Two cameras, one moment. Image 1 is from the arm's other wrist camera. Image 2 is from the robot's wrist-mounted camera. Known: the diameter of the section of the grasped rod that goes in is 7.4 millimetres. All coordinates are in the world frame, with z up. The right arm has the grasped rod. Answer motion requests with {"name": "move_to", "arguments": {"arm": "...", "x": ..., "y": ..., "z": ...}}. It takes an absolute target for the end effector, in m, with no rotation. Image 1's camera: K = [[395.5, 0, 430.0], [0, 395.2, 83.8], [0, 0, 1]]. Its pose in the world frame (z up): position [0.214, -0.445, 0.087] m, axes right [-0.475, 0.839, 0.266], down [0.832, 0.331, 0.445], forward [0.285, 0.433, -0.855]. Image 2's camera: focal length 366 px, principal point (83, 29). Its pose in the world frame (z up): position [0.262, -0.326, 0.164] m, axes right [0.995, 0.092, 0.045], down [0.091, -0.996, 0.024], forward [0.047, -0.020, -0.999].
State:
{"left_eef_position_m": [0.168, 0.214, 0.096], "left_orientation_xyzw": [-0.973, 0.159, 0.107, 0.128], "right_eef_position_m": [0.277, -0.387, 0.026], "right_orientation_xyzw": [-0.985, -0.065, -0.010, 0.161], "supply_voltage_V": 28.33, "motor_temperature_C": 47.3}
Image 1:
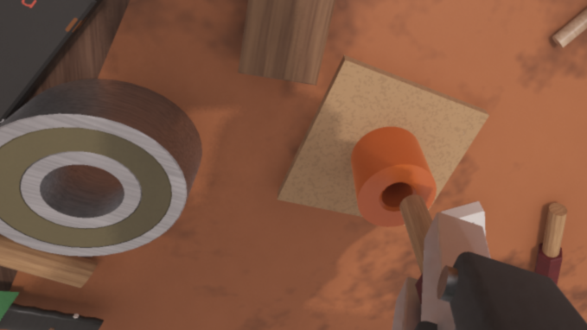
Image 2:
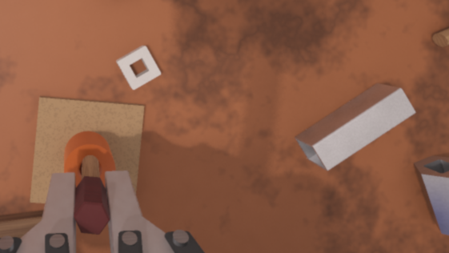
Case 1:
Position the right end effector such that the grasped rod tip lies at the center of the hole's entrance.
{"name": "move_to", "arguments": {"arm": "right", "x": 0.277, "y": -0.391, "z": 0.023}}
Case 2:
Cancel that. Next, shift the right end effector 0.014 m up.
{"name": "move_to", "arguments": {"arm": "right", "x": 0.277, "y": -0.387, "z": 0.040}}
